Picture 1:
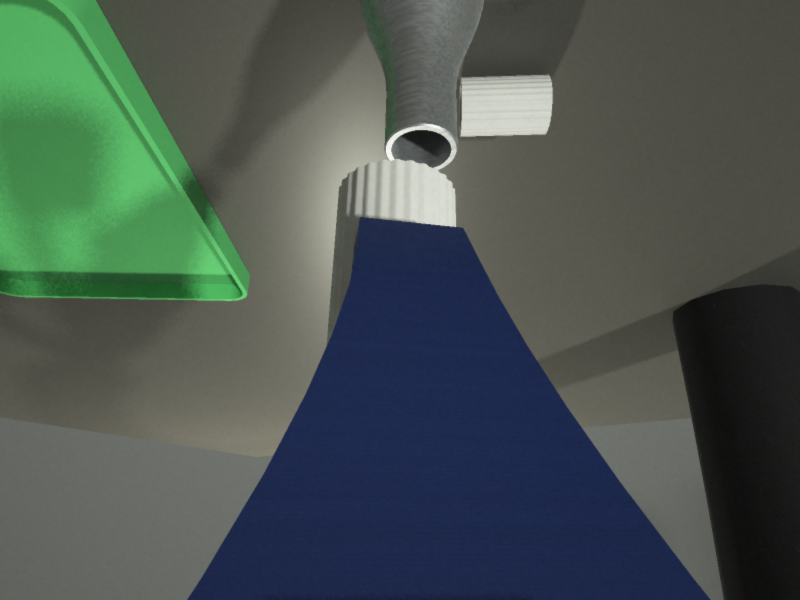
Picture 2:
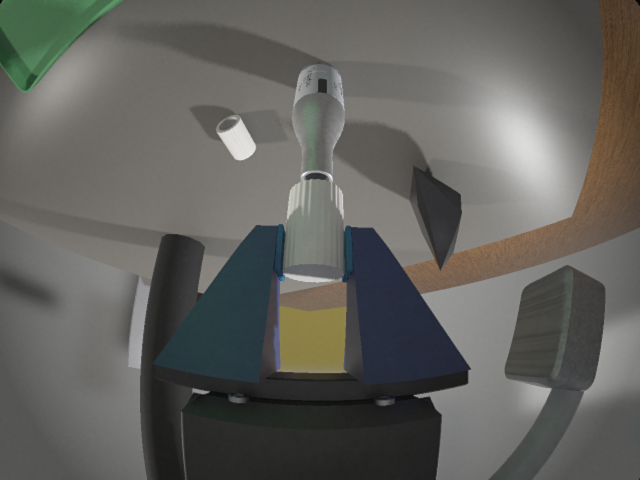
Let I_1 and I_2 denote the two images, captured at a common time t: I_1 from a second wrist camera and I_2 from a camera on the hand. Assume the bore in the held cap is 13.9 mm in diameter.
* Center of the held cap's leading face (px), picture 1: [397, 196]
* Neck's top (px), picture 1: [421, 150]
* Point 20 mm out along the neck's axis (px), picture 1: [421, 253]
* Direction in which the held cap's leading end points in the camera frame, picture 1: [0.02, -0.92, 0.40]
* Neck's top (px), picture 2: [316, 180]
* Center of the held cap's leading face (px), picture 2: [316, 195]
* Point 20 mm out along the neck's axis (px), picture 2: [315, 226]
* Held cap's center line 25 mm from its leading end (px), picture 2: [313, 262]
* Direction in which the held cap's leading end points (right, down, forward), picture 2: [0.02, -0.91, 0.42]
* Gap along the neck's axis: 9.9 mm
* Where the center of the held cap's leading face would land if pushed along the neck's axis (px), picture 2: [316, 174]
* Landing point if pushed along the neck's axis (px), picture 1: [398, 147]
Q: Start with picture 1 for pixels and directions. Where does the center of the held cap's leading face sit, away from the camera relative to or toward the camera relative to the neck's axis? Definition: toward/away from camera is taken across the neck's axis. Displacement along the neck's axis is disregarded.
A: Toward
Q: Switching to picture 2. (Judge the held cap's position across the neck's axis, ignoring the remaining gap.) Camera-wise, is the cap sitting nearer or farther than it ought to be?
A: nearer
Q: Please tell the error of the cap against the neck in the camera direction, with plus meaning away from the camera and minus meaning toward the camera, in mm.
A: -4.0 mm
